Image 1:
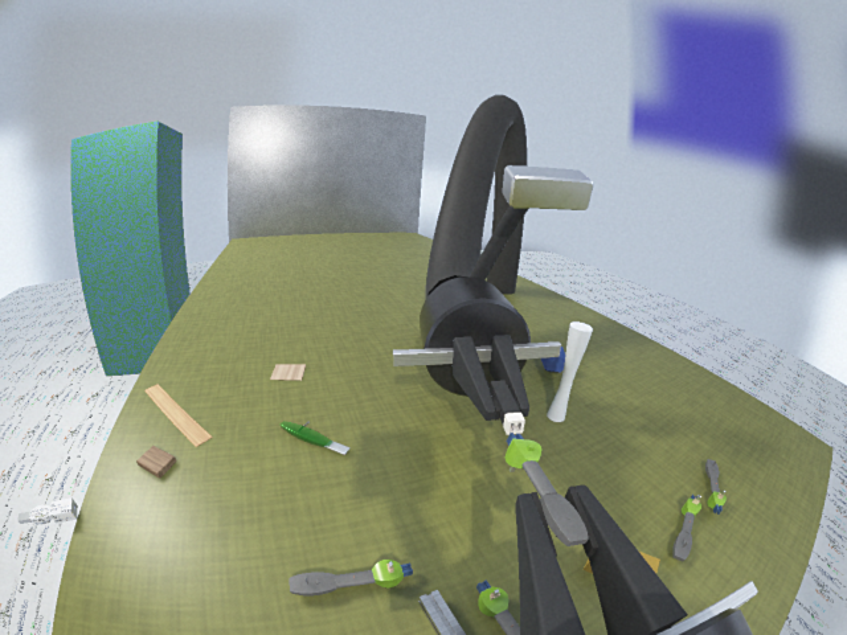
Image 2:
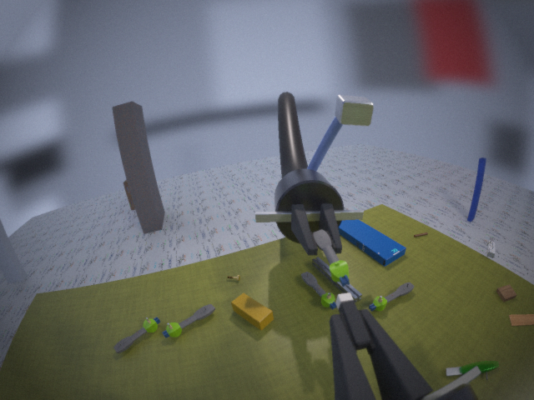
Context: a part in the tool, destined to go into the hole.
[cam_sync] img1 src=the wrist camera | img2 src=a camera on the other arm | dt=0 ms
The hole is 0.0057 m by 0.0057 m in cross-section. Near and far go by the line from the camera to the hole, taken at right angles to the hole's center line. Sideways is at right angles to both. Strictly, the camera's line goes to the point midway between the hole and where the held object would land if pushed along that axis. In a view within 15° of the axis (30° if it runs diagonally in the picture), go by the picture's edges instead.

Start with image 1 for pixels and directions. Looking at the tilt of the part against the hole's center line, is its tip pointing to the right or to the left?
left
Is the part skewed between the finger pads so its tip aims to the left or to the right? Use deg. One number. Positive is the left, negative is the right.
+7.5
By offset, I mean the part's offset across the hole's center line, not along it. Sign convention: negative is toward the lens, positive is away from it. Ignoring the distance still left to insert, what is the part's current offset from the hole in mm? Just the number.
-5
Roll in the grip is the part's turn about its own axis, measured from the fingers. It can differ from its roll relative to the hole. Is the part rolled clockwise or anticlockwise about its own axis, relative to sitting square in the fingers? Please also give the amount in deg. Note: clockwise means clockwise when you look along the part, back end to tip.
Can't tell exactly from this view: somewhere between 29.0° clockwise and 5.0° anticlockwise. A closer look or another angle would help.
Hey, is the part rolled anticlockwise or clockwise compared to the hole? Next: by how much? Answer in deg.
Hard to tell from this view: probably between 25.0° clockwise and 9.0° anticlockwise. A closer look or another angle would help.
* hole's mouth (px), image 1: [515, 427]
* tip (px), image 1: [512, 436]
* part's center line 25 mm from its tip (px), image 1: [534, 471]
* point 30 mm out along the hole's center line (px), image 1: [534, 469]
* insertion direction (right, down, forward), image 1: [-0.07, -0.36, 0.93]
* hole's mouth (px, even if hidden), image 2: [343, 298]
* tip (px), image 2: [346, 283]
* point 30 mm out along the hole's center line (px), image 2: [331, 269]
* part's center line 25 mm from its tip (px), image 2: [333, 260]
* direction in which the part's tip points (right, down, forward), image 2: [0.12, 0.43, -0.89]
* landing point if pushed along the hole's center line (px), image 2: [350, 293]
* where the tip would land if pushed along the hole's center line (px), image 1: [507, 423]
